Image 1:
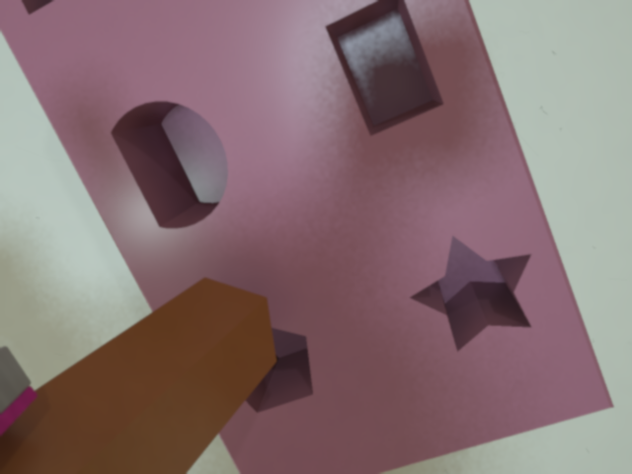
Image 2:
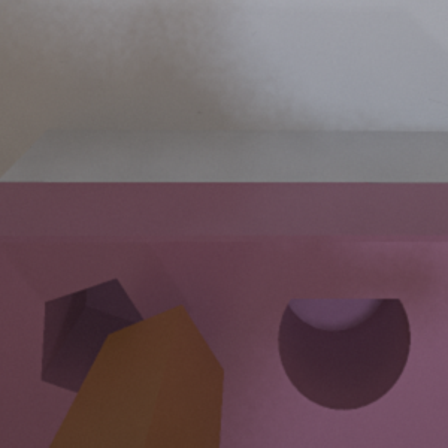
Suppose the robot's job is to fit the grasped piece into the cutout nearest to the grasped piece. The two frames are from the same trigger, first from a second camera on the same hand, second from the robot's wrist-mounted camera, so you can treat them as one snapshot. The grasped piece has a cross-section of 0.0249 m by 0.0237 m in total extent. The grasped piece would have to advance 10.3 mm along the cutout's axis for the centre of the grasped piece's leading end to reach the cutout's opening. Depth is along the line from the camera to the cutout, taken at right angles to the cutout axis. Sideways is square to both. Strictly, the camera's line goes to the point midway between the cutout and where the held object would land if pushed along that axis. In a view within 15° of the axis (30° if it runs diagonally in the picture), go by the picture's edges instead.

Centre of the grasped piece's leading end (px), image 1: (229, 328)
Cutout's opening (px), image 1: (266, 367)
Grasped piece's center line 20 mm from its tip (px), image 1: (182, 371)
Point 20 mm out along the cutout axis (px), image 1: (246, 413)
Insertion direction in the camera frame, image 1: [0.13, -0.27, 0.95]
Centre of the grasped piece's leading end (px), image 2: (159, 374)
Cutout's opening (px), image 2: (94, 340)
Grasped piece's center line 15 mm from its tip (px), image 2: (148, 412)
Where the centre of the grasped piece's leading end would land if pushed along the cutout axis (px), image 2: (169, 343)
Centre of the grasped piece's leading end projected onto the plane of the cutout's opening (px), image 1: (241, 310)
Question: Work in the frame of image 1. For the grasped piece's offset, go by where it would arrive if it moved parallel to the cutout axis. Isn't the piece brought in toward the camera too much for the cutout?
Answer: Yes
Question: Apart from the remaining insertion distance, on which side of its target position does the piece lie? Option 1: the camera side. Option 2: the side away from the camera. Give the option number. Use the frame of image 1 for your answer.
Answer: 1
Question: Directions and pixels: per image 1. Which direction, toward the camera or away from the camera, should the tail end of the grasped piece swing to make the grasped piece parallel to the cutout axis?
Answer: Toward
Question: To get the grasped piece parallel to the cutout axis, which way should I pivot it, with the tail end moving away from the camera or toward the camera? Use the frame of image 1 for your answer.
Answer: Toward
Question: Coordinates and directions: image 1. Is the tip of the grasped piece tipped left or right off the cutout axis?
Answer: Right
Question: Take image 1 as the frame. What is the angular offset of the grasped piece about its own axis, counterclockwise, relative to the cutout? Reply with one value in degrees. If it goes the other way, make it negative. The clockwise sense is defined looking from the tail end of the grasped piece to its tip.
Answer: 1
